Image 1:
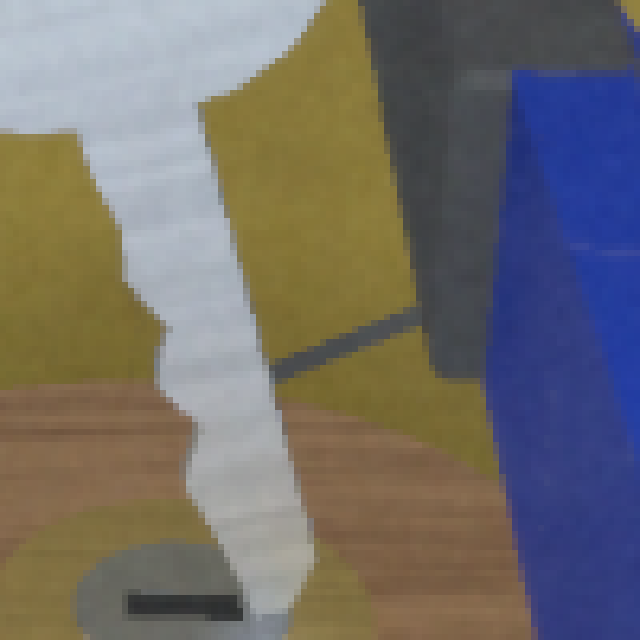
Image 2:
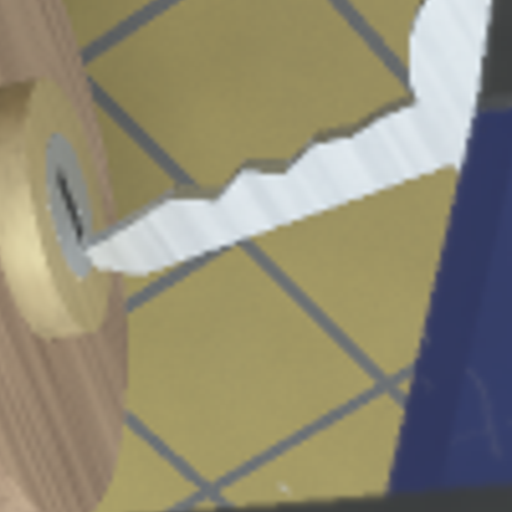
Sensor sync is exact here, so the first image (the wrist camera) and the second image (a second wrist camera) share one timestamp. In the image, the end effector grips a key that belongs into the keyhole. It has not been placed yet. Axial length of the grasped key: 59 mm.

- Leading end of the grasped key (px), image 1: [270, 601]
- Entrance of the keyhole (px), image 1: [182, 606]
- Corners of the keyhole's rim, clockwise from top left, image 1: [123, 593], [240, 595], [242, 620], [123, 618]
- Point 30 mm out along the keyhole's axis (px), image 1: [203, 108]
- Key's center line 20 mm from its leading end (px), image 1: [189, 305]
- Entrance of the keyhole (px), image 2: [70, 205]
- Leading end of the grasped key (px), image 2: [93, 251]
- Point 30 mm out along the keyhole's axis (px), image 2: [424, 144]
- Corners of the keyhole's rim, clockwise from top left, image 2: [59, 165], [83, 229], [80, 244], [56, 180]
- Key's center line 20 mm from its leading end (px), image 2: [299, 176]
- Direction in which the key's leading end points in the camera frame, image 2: [-0.91, 0.31, 0.27]
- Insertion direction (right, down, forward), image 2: [-0.99, 0.17, 0.02]
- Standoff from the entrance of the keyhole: 0.5 mm
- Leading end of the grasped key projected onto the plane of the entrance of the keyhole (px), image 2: [87, 252]
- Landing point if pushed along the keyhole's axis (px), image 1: [270, 609]

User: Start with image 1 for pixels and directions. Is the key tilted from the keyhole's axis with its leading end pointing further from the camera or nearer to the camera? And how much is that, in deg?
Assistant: 8° further

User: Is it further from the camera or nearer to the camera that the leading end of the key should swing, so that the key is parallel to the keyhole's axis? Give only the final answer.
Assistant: Nearer

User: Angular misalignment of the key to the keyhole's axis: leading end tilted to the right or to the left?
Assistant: Right

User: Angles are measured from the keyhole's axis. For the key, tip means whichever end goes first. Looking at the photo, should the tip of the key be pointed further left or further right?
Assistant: It should be pointed further left.
